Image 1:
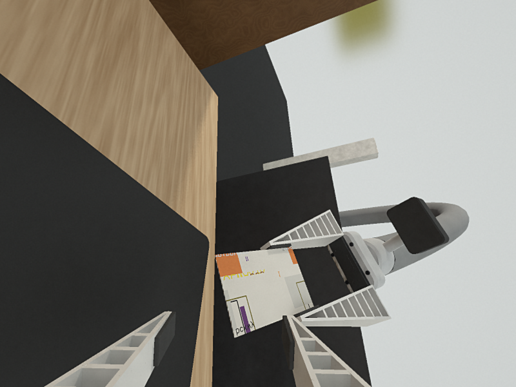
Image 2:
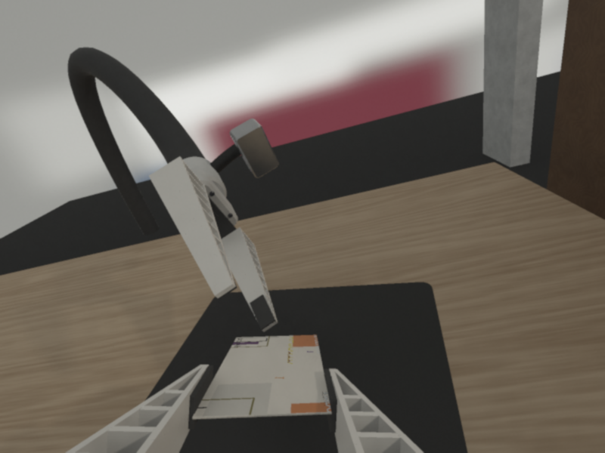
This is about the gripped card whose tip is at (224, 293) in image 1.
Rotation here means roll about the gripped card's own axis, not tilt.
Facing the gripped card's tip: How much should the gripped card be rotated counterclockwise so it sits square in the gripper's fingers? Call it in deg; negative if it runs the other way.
4
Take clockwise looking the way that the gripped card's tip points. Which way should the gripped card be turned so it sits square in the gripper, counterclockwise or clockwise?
clockwise
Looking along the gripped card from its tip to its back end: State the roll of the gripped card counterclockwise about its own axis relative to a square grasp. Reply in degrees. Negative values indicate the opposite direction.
-4
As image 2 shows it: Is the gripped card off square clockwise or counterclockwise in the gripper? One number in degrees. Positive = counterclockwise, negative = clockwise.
4
